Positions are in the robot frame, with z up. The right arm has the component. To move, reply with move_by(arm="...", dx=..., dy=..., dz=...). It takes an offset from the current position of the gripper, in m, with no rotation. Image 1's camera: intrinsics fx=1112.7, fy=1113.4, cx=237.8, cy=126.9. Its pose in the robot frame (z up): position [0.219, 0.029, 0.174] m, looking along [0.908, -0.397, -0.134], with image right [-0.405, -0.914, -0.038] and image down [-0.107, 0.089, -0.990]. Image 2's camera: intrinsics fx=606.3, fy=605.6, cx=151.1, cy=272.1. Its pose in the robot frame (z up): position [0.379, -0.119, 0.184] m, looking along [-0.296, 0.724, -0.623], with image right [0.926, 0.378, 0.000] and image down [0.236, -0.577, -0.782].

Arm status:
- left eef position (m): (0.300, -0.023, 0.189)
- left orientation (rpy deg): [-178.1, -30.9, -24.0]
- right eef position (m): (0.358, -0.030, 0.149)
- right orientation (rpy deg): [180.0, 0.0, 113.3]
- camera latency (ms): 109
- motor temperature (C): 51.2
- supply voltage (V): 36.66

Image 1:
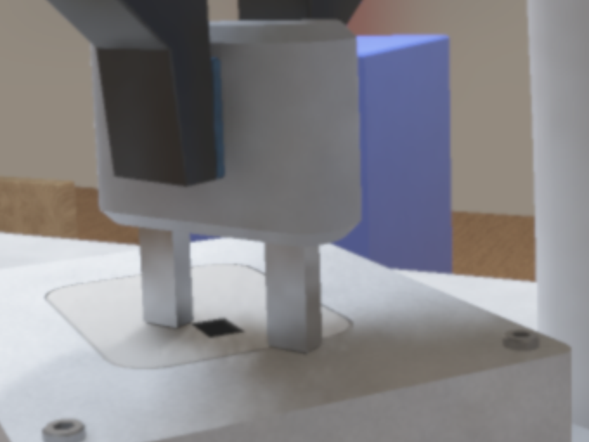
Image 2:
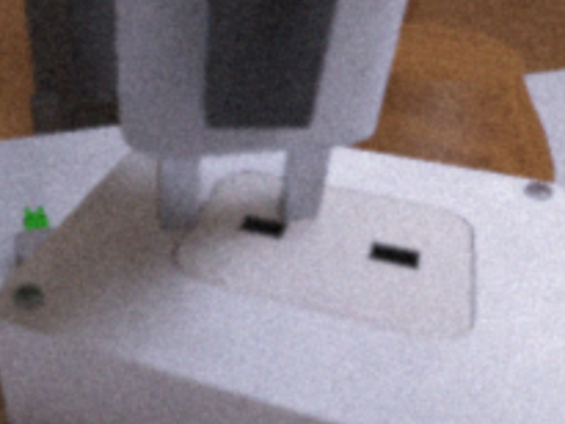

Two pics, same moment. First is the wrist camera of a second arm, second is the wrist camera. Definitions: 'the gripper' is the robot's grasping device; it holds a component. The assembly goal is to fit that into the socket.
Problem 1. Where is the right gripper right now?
(0.358, -0.030, 0.149)

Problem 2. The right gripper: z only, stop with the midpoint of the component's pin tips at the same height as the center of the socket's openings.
move_by(arm="right", dx=0.000, dy=0.000, dz=0.000)

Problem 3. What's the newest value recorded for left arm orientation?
[-178.1, -30.9, -24.0]

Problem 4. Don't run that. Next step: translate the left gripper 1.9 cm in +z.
move_by(arm="left", dx=0.000, dy=0.000, dz=0.019)
